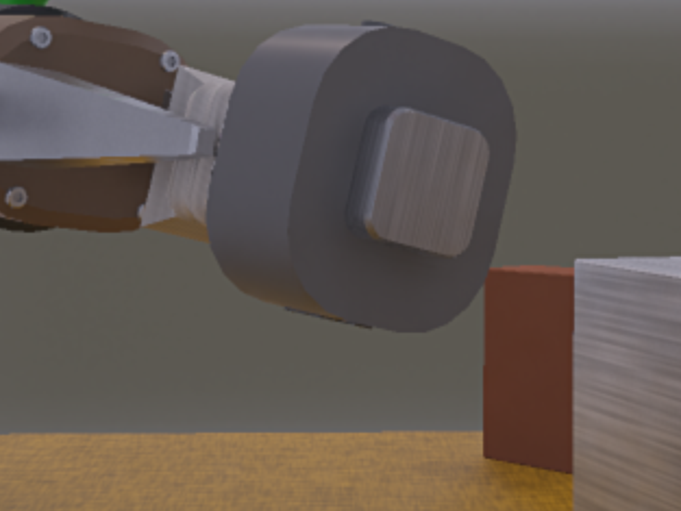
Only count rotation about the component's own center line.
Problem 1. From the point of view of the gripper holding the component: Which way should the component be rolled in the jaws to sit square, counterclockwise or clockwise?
clockwise
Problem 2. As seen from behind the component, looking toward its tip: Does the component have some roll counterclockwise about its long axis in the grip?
yes
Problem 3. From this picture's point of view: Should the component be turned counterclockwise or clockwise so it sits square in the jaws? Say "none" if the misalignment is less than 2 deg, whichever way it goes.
counterclockwise
